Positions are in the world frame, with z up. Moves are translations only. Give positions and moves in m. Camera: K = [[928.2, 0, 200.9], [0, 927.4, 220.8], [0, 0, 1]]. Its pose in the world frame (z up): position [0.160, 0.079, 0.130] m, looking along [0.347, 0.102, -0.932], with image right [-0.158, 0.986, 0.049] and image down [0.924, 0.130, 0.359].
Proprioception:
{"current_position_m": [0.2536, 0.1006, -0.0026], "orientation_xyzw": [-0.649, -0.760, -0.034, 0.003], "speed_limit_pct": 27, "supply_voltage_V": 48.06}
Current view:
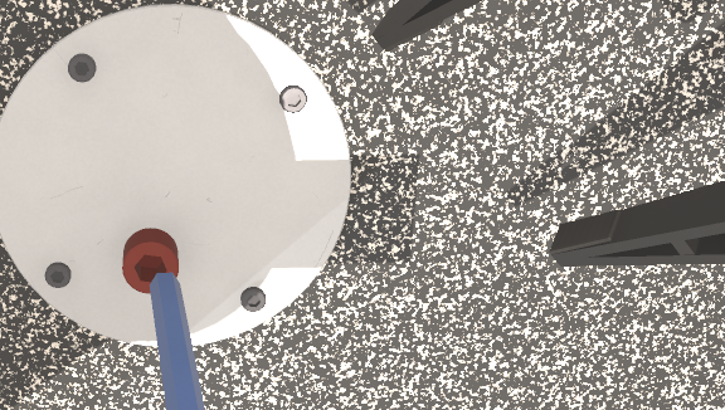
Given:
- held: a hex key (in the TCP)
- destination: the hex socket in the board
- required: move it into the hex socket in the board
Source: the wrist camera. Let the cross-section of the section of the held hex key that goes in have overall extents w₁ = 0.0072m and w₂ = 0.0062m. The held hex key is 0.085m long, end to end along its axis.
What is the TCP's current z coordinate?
-0.0026
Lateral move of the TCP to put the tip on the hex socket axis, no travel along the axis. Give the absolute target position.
[0.2534, 0.0973, -0.0026]
